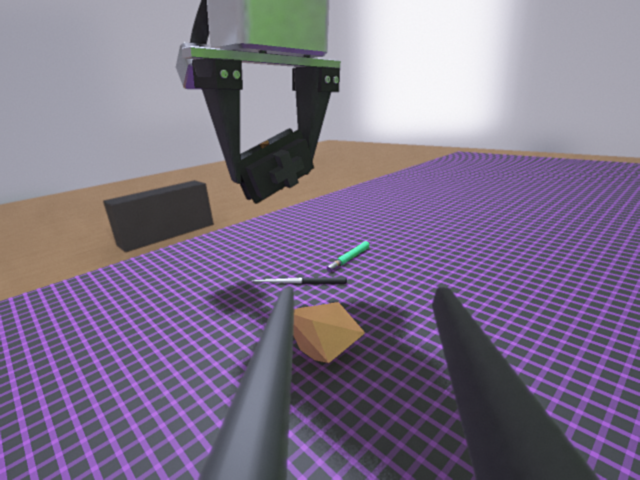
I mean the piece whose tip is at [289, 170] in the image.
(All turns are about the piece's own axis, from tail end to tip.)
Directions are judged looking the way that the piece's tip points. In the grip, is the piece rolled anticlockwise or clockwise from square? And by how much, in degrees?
clockwise, 21°

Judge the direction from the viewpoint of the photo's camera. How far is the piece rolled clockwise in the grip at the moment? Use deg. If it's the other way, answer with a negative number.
-21
